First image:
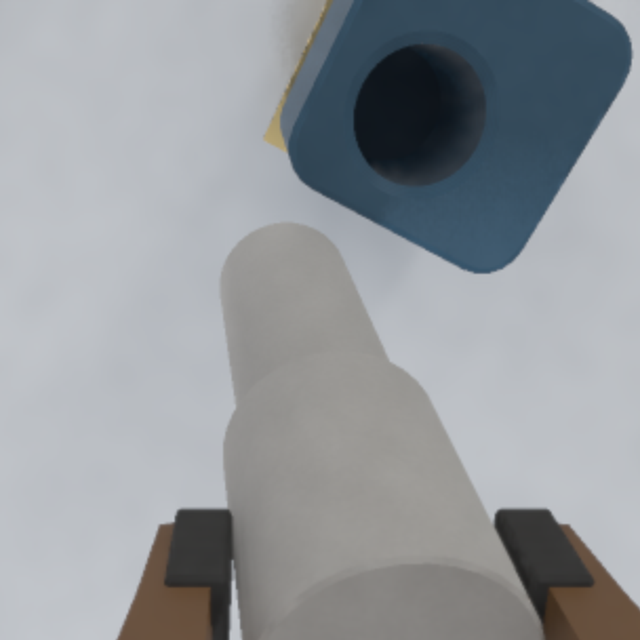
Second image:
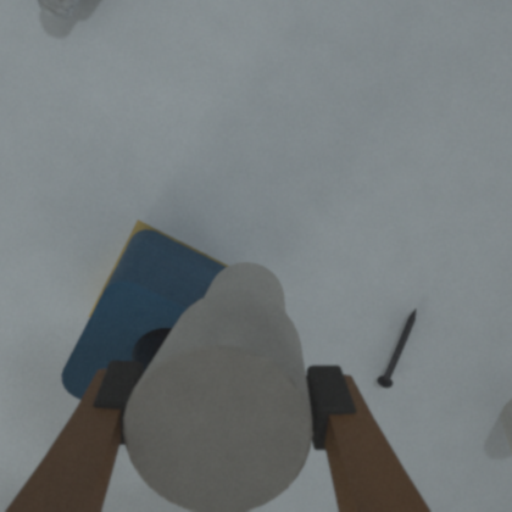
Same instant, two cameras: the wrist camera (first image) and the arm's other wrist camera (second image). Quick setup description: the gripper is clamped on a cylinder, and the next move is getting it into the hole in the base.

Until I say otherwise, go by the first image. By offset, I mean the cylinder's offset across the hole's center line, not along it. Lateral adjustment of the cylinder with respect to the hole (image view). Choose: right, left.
Right
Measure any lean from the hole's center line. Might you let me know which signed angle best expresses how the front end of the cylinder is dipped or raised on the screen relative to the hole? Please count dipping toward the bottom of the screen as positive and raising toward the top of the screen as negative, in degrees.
-9°
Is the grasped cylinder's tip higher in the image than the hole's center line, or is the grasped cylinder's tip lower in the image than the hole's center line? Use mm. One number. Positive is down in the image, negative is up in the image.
+26.6
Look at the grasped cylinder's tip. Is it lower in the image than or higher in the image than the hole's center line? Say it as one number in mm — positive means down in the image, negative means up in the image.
+26.6
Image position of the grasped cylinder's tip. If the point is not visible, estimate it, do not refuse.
(282, 282)
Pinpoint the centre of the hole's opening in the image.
(421, 118)
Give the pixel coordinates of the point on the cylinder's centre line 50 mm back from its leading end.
(322, 418)
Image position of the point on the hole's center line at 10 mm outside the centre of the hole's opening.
(431, 121)
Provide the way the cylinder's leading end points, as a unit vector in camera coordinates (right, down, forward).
[-0.08, -0.56, 0.82]
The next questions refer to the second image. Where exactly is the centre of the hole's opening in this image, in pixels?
(166, 362)
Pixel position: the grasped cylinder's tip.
(246, 299)
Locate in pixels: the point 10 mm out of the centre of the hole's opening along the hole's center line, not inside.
(163, 377)
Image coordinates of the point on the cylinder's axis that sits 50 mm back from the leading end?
(236, 345)
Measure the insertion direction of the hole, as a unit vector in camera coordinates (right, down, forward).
[0.16, -0.17, 0.97]
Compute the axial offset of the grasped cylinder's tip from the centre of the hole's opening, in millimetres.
9.4 mm
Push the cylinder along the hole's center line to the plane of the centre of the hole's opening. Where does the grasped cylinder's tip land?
(245, 288)
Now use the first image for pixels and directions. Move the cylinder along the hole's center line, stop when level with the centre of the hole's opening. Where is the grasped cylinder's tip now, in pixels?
(281, 270)
